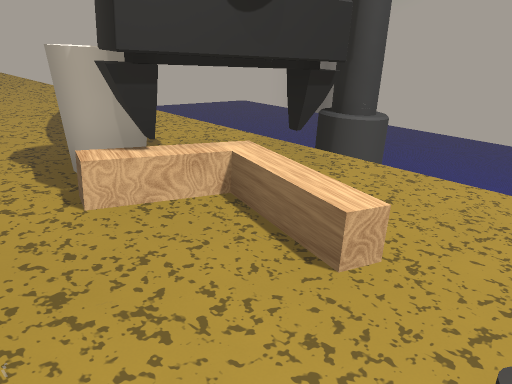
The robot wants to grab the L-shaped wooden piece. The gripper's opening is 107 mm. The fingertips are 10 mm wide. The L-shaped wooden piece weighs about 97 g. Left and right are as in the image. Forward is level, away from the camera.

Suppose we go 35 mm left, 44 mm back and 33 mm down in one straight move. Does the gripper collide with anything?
Yes
